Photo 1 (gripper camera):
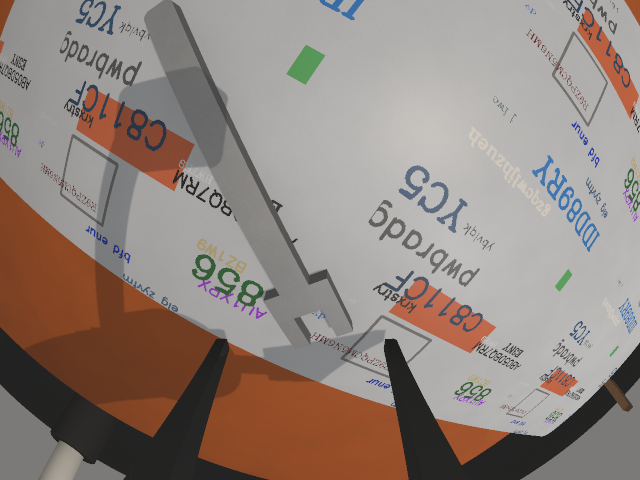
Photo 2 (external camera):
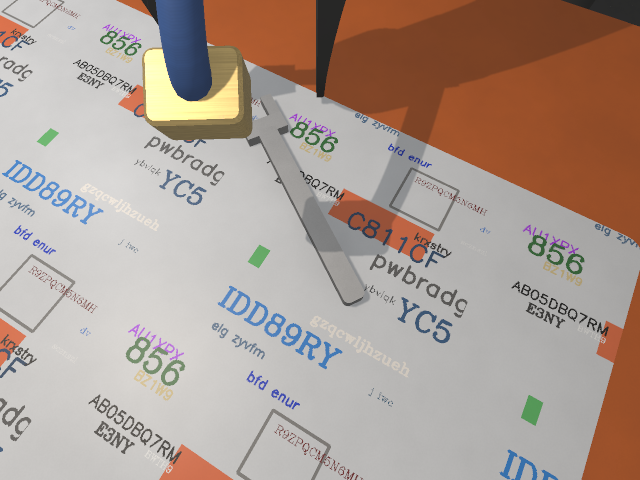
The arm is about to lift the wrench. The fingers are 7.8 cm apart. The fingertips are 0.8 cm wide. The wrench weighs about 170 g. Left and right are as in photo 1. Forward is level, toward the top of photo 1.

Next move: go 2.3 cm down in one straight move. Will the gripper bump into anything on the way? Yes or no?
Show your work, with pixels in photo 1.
Path of the gripper's tip: (304, 346) to (307, 316)
Height above the table: 0.8 cm to -1.6 cm
After 0.9 cm, a finger hits the table at (381, 337).
Answer: Yes
